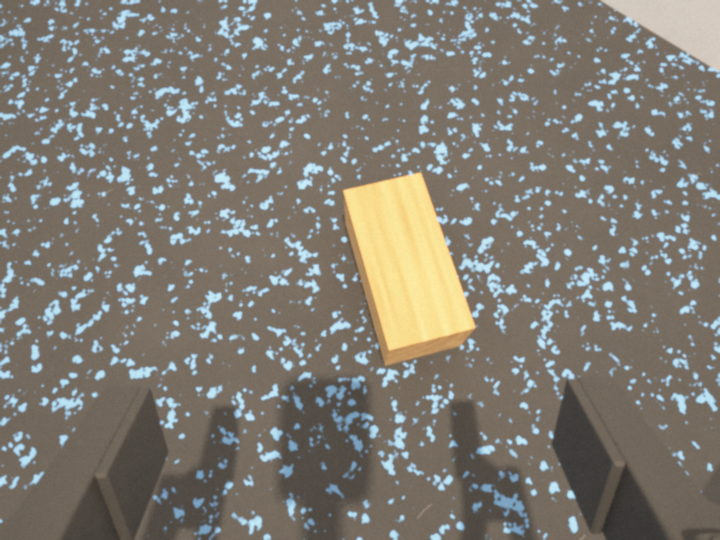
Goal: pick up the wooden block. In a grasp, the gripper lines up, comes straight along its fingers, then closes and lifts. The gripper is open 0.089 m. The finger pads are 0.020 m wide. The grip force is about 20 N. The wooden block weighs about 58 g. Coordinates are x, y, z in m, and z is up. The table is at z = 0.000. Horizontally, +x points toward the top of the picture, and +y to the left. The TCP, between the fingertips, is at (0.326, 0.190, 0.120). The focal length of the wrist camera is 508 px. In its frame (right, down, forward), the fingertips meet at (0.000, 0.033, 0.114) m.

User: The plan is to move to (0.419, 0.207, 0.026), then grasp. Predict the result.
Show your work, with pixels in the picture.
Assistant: Open fingertips: (228, 226) and (420, 223)
Their height above the table: 0.026 m
Way in: a finger hits the wooden block at (448, 264).
Answer: A finger hits the wooden block on the way in.

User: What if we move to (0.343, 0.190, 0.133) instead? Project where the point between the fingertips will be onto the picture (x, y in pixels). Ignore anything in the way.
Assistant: (359, 328)

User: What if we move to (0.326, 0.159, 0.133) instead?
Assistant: (513, 410)

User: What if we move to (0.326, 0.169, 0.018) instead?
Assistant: (410, 438)

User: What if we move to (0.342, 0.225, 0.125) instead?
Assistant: (205, 339)
